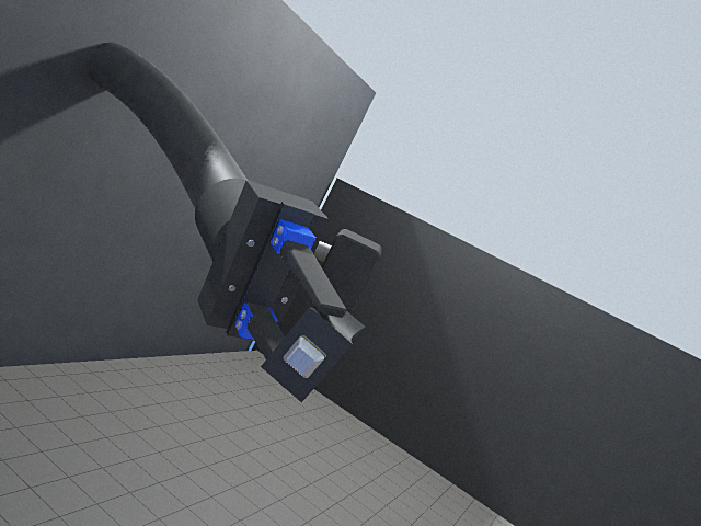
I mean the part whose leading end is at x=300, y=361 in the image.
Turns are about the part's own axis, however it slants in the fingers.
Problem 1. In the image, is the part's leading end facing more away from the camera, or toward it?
toward
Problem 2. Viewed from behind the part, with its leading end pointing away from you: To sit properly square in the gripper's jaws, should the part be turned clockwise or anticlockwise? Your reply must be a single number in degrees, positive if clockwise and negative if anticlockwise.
13
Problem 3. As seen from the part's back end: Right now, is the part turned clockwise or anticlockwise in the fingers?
anticlockwise
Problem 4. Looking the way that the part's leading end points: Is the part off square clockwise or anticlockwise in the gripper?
anticlockwise
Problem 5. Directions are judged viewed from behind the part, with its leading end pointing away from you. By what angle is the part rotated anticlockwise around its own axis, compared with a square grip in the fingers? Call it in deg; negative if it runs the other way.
13
